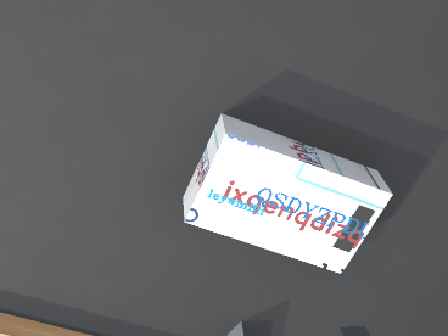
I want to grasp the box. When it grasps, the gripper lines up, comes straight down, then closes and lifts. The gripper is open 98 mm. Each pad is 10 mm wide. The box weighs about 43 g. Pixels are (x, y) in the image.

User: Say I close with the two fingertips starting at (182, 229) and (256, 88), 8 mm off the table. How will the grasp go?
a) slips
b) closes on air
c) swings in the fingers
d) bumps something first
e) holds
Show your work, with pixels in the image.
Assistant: Way in: clear.
The fingers overlap it by 21 mm from their tips.
Width at the pads: 57 mm
Once gripped, the pads press on it head-on.
Weight: about 43 g
Center of mass: (283, 195), 42 mm horizontally from the middle of where it's gripped
The pads can hold that.
Answer: e
